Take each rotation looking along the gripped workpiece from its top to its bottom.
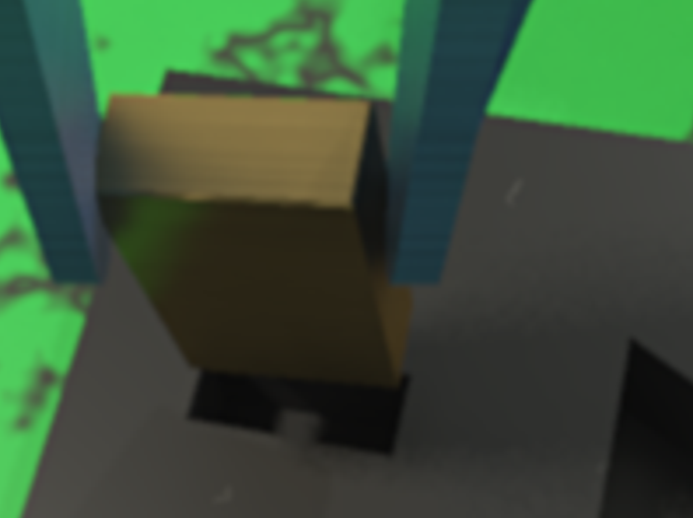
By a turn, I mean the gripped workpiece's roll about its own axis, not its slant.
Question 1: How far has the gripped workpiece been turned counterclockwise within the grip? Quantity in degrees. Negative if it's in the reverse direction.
-11

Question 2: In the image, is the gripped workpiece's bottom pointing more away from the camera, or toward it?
Away

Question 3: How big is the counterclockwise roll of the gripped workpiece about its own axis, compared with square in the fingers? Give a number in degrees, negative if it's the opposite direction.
-11
